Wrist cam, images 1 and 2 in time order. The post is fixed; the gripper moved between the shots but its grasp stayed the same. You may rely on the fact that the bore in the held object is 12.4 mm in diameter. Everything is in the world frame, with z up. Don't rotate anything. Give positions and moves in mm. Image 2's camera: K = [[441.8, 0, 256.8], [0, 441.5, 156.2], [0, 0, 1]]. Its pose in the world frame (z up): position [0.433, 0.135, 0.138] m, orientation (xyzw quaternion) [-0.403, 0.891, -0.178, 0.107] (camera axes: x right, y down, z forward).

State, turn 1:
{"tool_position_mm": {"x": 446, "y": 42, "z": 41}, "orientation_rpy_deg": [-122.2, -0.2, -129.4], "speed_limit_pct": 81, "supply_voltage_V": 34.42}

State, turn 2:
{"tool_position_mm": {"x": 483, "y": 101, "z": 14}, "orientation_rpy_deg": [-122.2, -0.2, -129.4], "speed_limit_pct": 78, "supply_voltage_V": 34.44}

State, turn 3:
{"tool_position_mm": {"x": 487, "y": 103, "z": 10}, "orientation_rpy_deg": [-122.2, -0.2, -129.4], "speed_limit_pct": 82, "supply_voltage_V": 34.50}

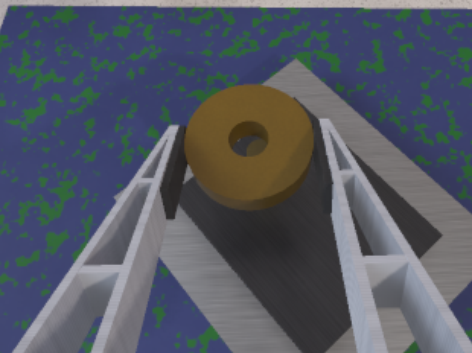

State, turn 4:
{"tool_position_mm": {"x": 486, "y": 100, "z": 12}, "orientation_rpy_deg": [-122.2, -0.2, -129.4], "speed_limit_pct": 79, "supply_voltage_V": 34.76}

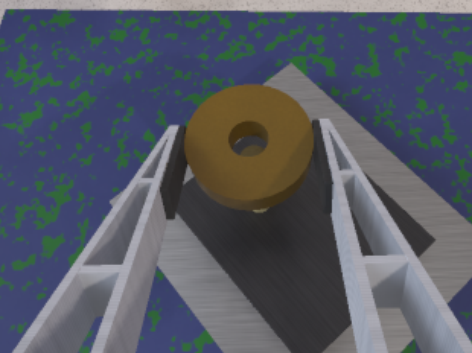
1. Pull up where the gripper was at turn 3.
{"x": 487, "y": 103, "z": 10}
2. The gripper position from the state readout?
{"x": 486, "y": 100, "z": 12}
